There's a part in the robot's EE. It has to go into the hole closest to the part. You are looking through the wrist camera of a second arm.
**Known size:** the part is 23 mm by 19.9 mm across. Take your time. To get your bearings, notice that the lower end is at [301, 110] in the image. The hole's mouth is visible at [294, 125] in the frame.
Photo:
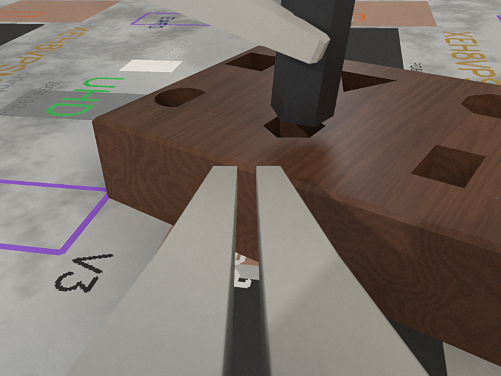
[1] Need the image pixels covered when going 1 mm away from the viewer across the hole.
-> 1.1
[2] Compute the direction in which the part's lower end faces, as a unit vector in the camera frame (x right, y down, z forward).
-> [-0.06, 0.79, 0.61]
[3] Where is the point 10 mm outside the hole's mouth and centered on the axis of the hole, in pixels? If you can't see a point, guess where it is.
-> [294, 100]
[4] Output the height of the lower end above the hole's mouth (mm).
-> 8.1 mm
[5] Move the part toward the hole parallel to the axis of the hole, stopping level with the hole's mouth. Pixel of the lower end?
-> [301, 131]
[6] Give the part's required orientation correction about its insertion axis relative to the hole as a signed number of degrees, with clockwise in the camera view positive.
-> -7°
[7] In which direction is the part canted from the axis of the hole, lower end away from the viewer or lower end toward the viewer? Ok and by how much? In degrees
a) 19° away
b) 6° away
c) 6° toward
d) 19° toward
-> b
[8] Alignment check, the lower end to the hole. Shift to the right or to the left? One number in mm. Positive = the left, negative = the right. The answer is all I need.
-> 2.8
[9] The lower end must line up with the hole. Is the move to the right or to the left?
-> left
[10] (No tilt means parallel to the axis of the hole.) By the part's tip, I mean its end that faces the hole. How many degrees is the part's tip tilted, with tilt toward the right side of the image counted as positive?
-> -6°
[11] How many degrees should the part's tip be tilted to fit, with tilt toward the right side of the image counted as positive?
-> 6°
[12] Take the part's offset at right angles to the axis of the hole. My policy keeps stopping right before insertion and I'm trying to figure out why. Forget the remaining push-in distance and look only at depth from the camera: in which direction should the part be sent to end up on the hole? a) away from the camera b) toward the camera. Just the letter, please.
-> a
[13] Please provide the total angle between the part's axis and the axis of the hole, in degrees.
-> 9°
